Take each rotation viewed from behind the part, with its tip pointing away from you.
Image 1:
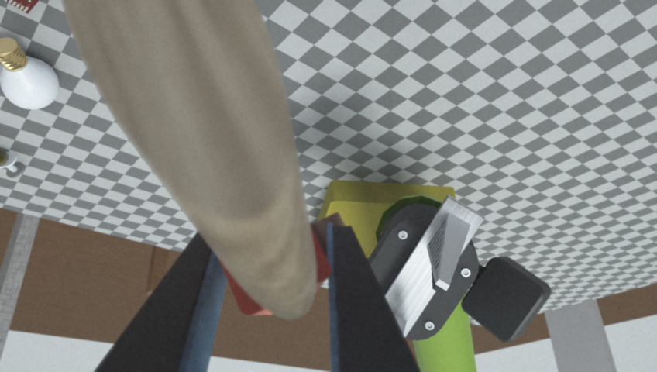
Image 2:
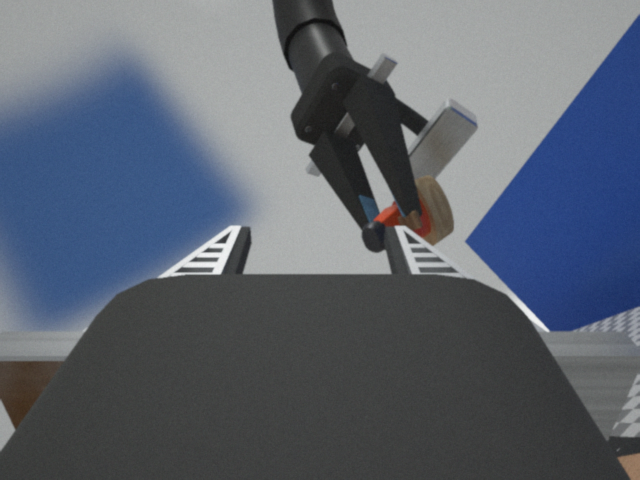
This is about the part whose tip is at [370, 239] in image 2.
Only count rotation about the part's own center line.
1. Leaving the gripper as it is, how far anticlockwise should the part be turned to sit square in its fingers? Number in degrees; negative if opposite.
-24
